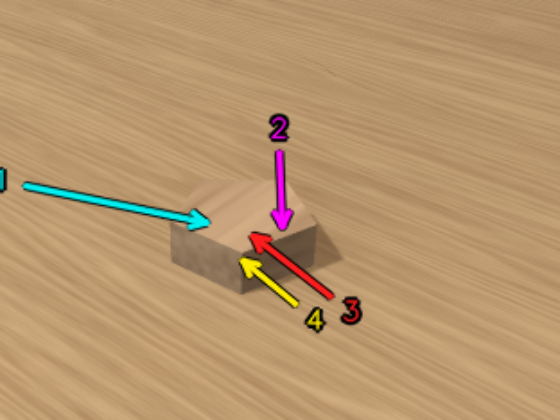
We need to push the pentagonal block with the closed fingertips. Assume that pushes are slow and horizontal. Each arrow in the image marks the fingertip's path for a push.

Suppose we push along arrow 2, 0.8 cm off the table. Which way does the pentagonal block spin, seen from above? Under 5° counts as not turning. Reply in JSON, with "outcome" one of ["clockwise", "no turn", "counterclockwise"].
{"outcome": "clockwise"}
